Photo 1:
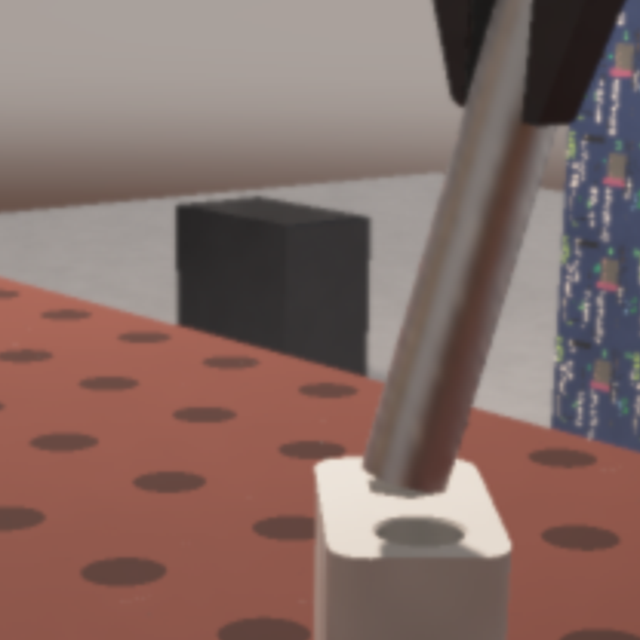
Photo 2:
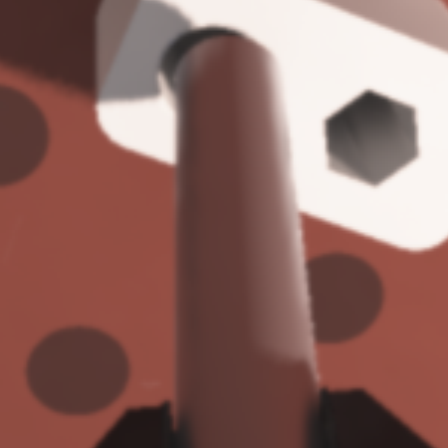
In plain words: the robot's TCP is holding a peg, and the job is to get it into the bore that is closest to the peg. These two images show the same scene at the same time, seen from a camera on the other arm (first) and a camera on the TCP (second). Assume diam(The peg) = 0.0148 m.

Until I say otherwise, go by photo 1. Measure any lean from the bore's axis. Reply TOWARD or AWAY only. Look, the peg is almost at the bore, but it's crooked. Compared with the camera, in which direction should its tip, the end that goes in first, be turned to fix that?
AWAY
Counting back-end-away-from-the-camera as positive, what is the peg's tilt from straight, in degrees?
5 degrees
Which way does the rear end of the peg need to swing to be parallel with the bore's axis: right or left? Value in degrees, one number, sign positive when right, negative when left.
-15
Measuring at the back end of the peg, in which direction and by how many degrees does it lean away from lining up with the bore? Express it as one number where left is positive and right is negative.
-15°
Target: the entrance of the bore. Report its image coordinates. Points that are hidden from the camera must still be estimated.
(420, 530)
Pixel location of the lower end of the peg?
(403, 478)
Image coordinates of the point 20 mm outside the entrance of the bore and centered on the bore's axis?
(424, 414)
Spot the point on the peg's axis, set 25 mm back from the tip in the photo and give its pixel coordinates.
(446, 333)
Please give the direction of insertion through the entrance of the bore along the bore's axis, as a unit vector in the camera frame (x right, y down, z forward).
[-0.02, 0.94, 0.35]
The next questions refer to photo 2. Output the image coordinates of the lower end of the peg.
(228, 81)
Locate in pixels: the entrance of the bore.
(212, 77)
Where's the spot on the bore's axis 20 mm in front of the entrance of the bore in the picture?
(224, 130)
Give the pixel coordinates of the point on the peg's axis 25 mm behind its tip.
(235, 199)
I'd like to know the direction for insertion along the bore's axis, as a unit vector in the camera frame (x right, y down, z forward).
[-0.12, -0.36, 0.92]
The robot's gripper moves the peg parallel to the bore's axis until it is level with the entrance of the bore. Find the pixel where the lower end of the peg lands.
(223, 59)
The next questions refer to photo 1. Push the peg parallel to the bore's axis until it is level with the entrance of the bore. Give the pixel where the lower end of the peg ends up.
(402, 530)
